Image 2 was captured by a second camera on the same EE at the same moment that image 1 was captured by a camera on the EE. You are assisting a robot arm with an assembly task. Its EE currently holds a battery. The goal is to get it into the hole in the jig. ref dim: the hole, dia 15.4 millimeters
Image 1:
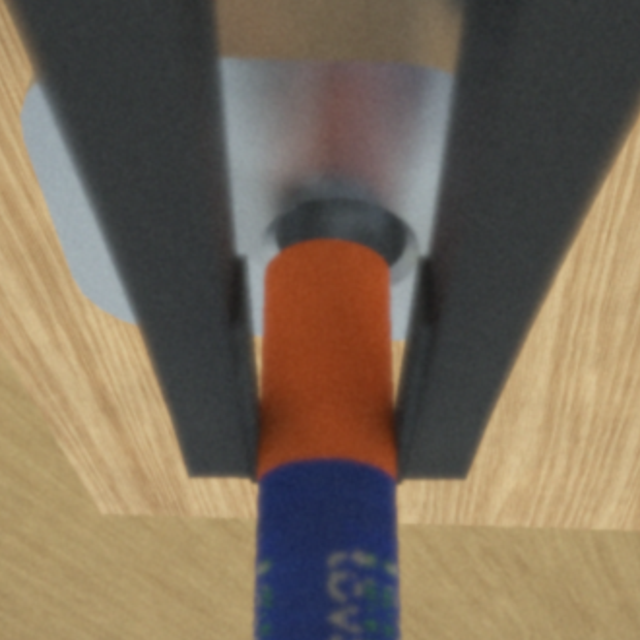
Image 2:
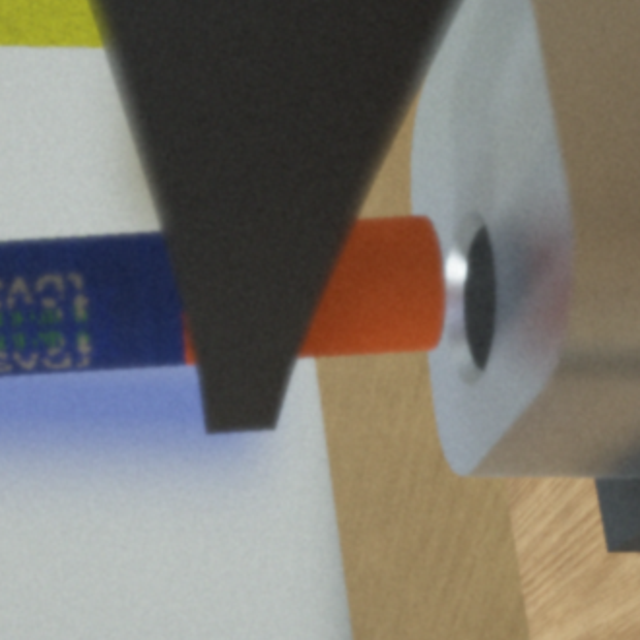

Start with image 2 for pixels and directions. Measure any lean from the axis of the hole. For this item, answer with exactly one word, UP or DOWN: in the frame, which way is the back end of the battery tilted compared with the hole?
DOWN
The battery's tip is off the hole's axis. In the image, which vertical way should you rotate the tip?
Down
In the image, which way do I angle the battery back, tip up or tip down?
Tip down
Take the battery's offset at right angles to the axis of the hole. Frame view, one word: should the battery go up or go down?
down
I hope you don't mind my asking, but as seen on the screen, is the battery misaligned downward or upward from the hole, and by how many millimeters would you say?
Upward, 2 mm
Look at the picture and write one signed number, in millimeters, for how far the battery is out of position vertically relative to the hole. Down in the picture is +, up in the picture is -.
-2 mm
